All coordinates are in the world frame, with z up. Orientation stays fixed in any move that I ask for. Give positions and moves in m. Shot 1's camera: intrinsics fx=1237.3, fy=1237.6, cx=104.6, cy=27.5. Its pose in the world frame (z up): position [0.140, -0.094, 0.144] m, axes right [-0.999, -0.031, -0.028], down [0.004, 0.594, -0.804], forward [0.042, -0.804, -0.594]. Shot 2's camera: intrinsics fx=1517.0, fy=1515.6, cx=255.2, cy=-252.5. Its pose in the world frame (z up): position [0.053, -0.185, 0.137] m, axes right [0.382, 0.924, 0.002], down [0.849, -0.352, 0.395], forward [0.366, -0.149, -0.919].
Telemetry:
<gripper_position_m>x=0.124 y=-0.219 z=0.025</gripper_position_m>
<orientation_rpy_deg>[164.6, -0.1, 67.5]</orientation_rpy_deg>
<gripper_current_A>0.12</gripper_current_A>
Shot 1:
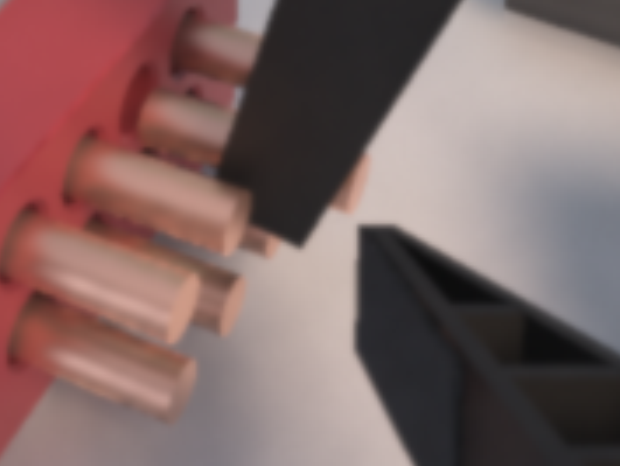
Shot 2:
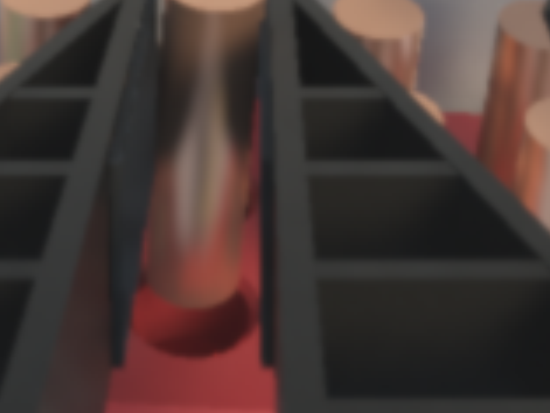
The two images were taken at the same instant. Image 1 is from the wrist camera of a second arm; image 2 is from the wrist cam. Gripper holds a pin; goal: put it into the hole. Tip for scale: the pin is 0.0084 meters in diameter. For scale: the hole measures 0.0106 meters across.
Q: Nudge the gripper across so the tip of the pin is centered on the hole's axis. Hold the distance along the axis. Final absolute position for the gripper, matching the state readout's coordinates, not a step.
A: x=0.124 y=-0.219 z=0.027
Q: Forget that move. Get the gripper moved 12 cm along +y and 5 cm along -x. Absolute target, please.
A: x=0.074 y=-0.099 z=0.025
